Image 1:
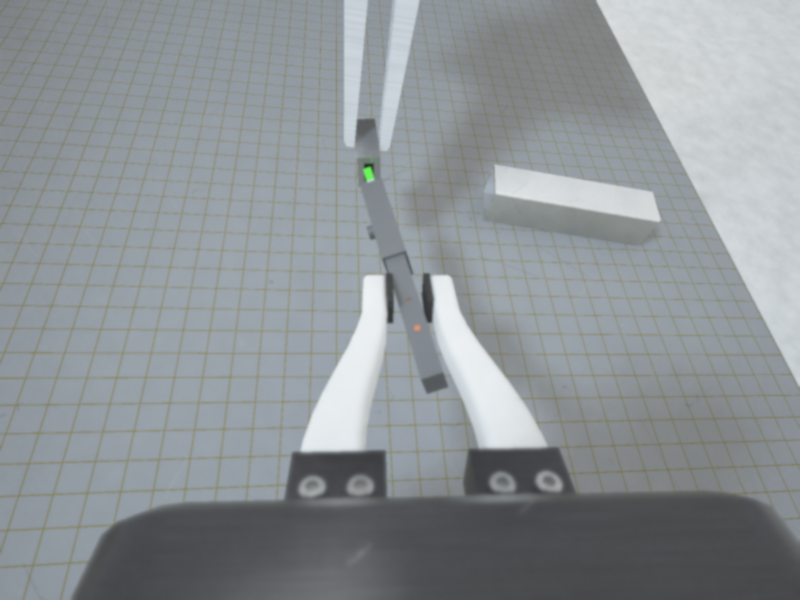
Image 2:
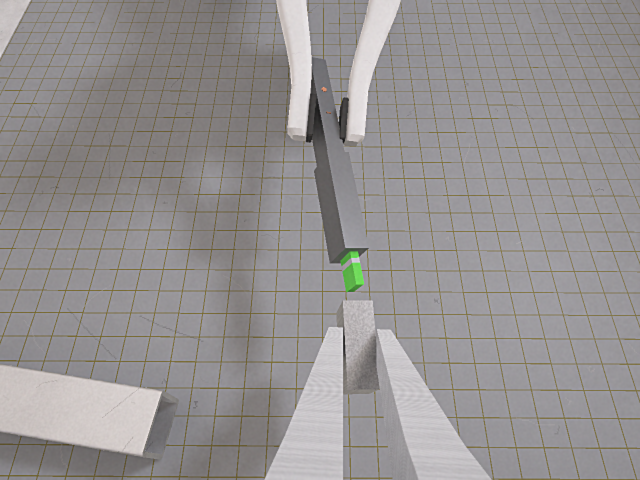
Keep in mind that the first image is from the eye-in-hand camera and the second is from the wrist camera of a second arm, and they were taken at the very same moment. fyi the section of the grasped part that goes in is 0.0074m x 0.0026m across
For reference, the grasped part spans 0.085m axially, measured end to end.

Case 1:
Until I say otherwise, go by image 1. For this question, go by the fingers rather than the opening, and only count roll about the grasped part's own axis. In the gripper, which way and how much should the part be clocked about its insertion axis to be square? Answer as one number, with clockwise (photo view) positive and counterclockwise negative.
15°
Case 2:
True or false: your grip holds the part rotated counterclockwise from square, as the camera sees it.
True
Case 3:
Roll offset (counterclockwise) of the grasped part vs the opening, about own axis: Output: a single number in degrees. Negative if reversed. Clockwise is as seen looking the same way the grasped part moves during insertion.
15
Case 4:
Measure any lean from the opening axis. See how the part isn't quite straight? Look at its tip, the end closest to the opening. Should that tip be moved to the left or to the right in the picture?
Right
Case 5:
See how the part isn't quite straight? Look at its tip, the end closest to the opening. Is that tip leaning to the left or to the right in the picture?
Left
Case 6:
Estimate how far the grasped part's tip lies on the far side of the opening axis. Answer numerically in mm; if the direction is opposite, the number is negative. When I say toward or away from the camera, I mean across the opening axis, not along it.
-2.7
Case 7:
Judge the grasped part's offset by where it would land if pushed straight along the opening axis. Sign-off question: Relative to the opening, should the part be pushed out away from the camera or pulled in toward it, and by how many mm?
Out away from the camera, 2.7 mm
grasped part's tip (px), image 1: (369, 175)
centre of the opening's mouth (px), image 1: (369, 172)
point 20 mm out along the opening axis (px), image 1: (373, 209)
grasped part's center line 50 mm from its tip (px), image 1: (402, 280)
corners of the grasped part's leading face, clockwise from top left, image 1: (363, 168), (370, 166), (375, 181), (368, 184)
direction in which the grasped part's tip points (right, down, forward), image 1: [-0.24, -0.78, 0.57]
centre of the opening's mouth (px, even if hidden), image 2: (353, 306)
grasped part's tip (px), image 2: (355, 288)
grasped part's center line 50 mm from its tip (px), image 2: (328, 147)
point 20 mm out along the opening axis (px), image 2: (349, 245)
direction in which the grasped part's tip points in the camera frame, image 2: [0.15, 0.91, -0.38]
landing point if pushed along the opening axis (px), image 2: (356, 304)
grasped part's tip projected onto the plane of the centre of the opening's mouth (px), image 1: (368, 166)
